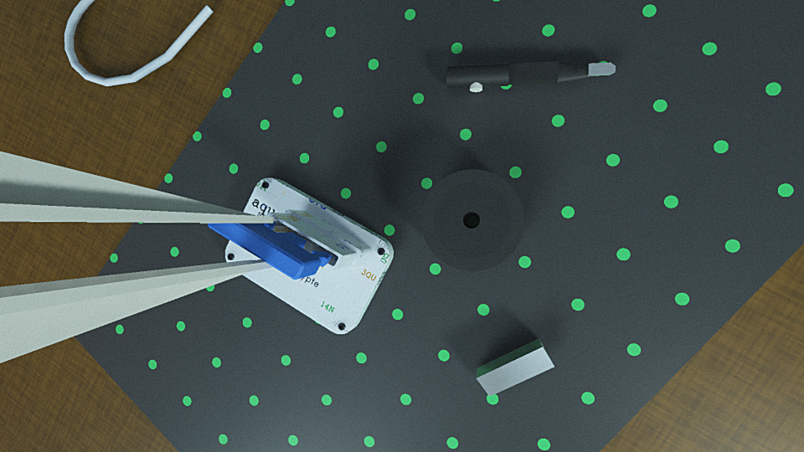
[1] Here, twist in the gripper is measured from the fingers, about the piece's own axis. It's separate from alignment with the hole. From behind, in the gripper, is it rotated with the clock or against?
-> with
